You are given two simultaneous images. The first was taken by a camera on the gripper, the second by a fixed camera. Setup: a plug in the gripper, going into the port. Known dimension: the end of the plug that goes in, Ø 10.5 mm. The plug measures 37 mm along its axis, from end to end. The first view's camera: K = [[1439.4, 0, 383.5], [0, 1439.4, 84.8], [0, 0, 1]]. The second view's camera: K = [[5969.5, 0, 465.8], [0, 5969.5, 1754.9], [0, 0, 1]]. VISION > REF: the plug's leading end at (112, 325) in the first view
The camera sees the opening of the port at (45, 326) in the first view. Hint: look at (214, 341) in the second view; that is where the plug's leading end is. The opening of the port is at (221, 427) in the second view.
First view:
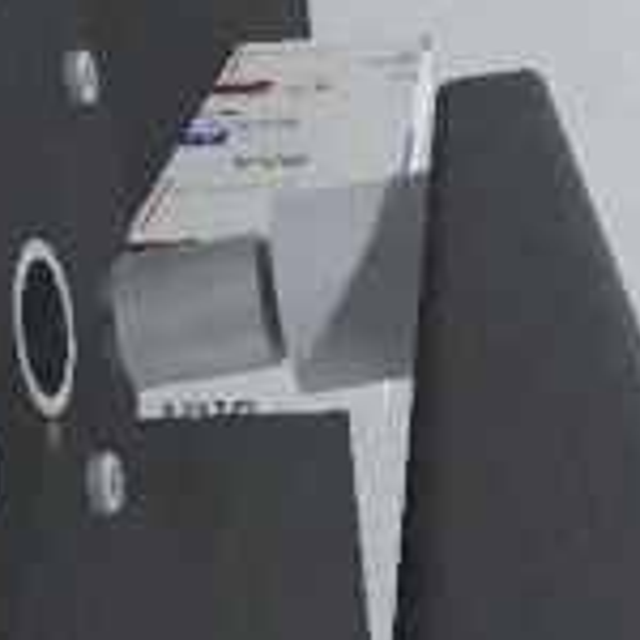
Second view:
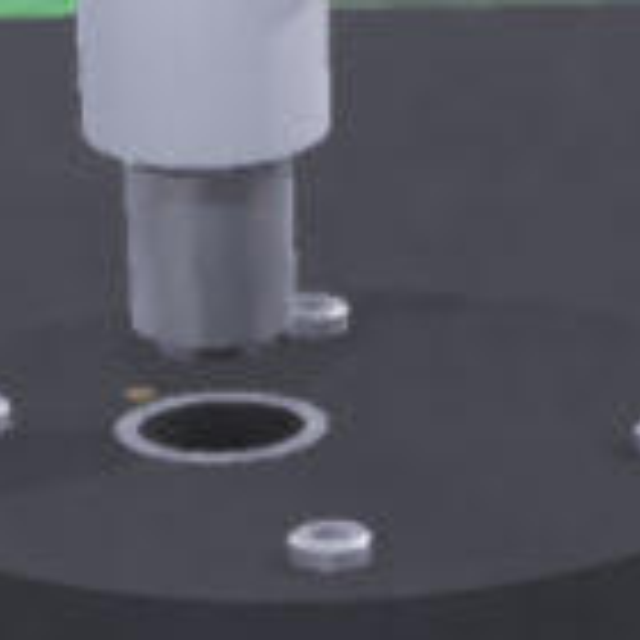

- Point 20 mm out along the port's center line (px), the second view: (207, 117)
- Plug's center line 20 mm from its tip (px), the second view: (202, 31)
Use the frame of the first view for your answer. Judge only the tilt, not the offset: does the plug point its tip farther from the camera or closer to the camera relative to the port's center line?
Closer
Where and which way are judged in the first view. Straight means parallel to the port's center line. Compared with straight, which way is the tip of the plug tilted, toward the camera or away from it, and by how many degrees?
Toward the camera, 2°
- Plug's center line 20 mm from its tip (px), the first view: (366, 281)
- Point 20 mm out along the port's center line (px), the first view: (297, 292)
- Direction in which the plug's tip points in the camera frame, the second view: [0.01, 0.83, 0.55]
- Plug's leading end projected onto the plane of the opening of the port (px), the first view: (44, 334)
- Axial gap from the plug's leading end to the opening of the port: 5.4 mm
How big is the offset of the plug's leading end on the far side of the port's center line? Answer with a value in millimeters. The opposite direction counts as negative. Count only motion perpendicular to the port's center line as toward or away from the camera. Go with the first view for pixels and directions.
-0.4
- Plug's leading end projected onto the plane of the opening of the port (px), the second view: (218, 423)
